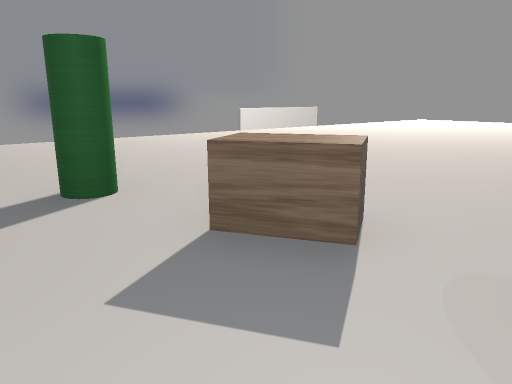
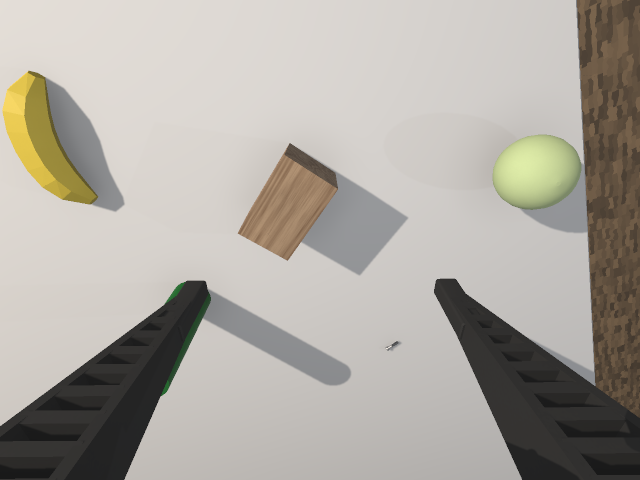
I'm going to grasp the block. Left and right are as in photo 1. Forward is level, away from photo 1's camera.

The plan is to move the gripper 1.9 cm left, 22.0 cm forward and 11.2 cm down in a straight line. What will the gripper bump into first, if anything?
Nothing
